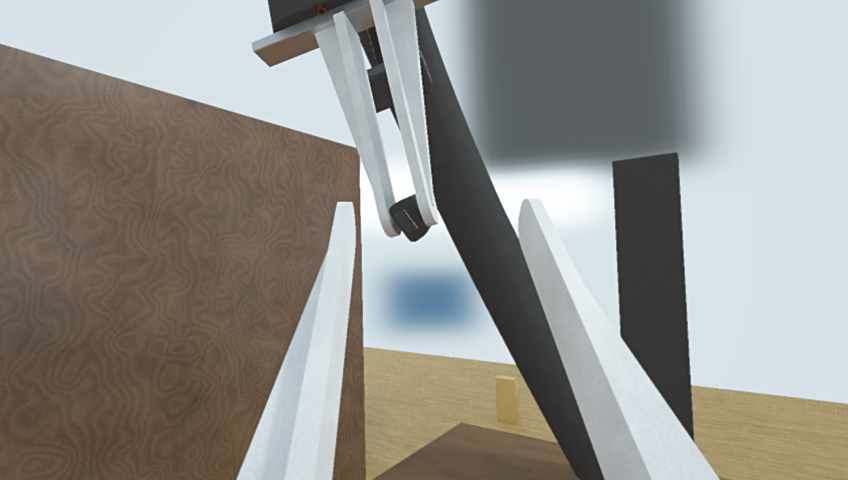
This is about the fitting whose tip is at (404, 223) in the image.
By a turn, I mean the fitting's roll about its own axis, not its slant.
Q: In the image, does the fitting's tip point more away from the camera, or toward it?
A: Toward
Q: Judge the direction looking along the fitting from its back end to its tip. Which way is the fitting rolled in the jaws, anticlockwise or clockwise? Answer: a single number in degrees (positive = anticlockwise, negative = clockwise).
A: -20
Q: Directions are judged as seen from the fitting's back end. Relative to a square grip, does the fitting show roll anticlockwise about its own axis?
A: No
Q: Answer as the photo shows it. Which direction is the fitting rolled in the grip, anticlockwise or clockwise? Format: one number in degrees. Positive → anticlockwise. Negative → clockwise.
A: 20
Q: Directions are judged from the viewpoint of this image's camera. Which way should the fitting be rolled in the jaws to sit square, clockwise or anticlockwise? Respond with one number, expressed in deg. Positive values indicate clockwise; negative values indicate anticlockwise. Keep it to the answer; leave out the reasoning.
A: 20
